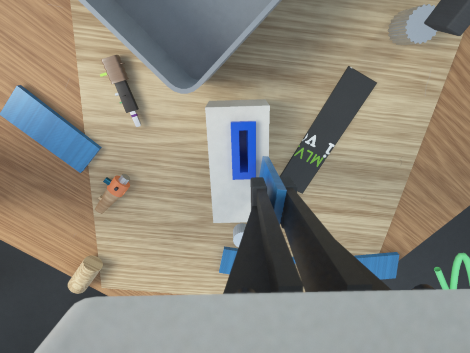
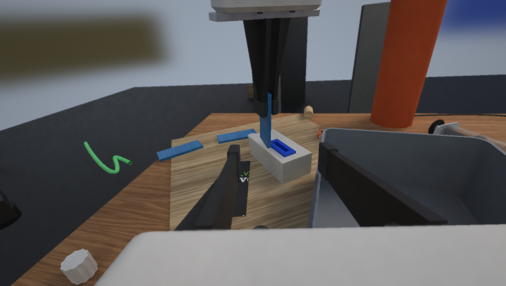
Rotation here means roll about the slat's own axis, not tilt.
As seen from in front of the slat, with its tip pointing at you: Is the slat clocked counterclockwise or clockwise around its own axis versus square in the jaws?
Counterclockwise
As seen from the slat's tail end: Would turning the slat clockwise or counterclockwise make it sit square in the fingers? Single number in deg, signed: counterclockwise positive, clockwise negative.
9
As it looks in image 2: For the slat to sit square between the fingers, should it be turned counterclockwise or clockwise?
Counterclockwise
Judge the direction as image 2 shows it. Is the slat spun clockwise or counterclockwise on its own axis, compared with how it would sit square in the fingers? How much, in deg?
9° clockwise
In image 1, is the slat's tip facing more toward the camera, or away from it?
Away
